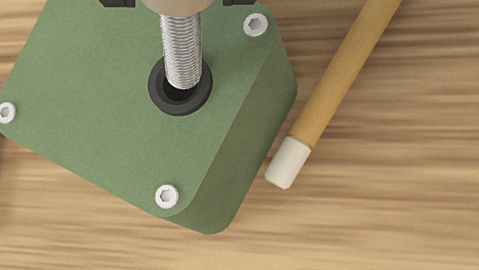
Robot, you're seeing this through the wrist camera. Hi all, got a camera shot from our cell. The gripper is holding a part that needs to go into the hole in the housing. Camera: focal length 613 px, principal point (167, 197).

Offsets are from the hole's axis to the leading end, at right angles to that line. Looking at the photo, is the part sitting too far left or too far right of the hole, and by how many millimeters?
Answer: Too far right, 3 mm
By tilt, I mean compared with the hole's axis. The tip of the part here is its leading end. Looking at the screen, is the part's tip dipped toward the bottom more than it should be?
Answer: Yes
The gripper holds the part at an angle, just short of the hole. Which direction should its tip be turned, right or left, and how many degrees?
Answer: Right, 15 degrees
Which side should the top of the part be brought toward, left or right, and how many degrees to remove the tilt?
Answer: Left, 15°
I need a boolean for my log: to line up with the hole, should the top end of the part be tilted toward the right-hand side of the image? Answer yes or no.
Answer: no
